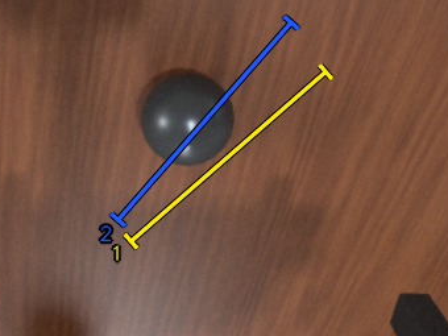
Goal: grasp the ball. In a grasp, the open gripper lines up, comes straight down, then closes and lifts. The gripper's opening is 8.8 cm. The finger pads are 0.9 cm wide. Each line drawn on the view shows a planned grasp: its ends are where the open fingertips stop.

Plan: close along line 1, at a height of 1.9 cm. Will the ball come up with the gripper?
No.
